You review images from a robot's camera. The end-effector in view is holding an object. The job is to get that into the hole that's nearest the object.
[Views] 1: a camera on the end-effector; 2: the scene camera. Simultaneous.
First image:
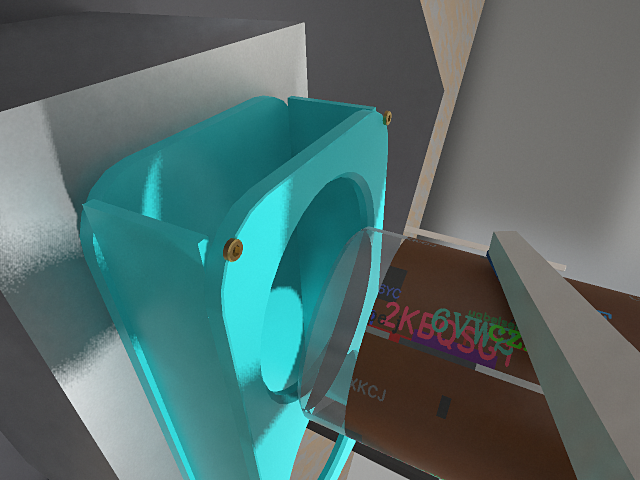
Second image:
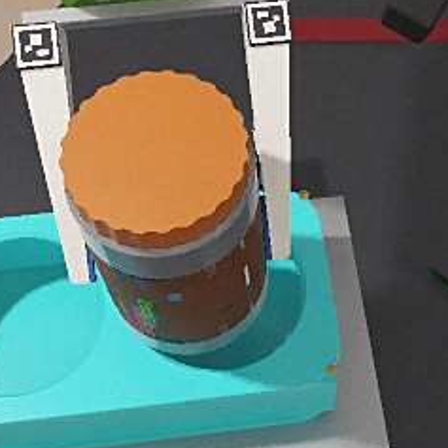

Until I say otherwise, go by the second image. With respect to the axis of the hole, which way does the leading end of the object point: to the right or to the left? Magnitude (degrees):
Right, 2°
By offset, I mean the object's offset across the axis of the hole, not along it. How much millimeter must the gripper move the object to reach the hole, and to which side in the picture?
11 mm to the right
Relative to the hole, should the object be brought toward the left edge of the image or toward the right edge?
It should be brought toward the right edge.
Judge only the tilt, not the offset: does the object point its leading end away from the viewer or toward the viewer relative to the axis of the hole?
Away
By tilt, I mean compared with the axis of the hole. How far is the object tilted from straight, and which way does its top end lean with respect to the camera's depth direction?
3 degrees, top end toward the camera
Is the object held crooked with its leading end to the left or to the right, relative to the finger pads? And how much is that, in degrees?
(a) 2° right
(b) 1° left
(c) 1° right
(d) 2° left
a
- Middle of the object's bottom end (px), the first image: [340, 318]
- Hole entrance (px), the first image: [329, 288]
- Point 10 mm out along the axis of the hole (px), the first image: [357, 297]
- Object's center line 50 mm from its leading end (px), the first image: [496, 373]
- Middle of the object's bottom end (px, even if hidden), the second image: [191, 283]
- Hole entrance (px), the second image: [217, 287]
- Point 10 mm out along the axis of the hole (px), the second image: [216, 277]
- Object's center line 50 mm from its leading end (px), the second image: [177, 232]
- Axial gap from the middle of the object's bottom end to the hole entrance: 5 mm
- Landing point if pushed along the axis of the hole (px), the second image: [191, 287]
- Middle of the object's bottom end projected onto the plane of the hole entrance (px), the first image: [327, 314]
